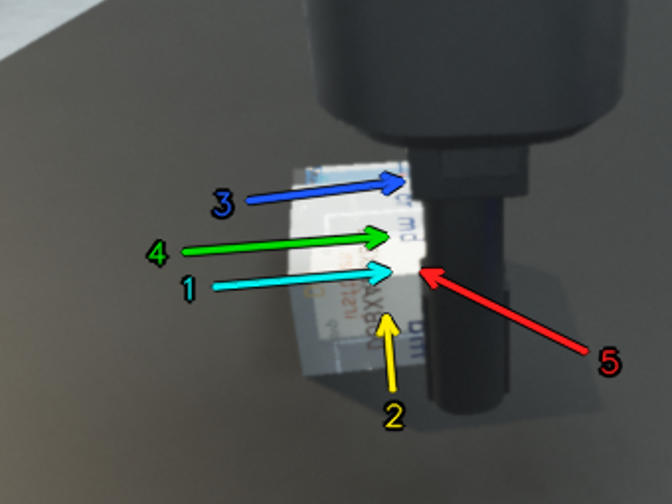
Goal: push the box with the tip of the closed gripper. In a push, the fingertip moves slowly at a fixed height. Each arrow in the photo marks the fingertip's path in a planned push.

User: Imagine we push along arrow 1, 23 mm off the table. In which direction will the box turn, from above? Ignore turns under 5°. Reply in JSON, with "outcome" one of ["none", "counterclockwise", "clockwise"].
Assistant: {"outcome": "counterclockwise"}
